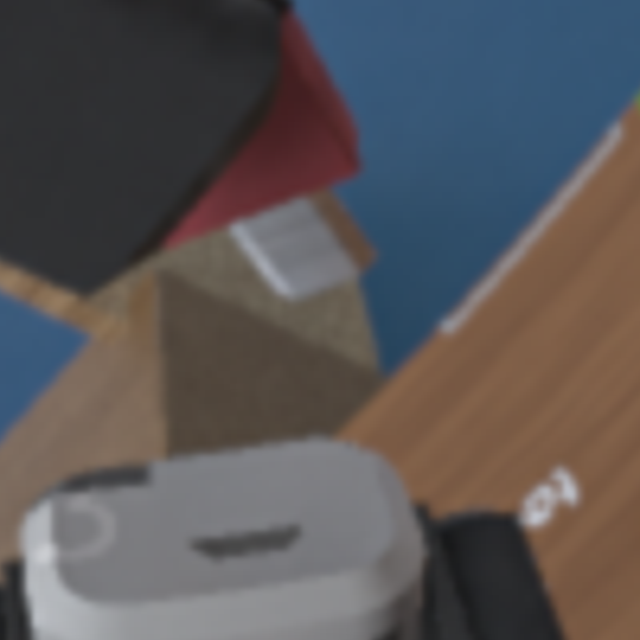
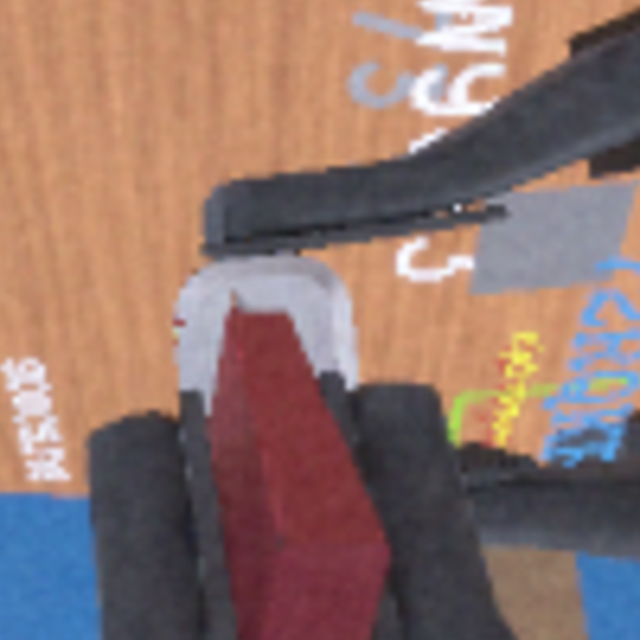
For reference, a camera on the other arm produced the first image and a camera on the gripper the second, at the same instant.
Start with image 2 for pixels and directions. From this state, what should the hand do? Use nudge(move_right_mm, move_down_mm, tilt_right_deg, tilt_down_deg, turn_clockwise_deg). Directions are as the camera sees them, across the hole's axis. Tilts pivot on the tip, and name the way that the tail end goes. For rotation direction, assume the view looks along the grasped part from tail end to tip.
nudge(5.6, 5.3, -5, -26, -12)
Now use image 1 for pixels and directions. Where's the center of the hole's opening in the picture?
(249, 543)
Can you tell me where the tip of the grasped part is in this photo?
(328, 281)
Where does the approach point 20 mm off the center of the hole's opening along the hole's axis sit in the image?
(238, 287)
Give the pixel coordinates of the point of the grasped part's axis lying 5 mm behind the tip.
(288, 226)
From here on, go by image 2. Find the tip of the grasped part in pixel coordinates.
(233, 321)
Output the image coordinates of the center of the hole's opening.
(296, 368)
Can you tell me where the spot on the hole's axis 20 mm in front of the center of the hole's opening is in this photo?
(313, 391)
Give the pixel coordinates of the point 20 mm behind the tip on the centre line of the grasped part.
(269, 466)
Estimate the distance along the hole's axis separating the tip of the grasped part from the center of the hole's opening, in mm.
15.4
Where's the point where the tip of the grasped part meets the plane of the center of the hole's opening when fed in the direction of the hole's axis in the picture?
(230, 311)
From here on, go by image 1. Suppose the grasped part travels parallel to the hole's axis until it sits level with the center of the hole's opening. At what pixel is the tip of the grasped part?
(328, 470)
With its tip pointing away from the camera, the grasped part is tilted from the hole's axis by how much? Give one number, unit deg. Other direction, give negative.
+8
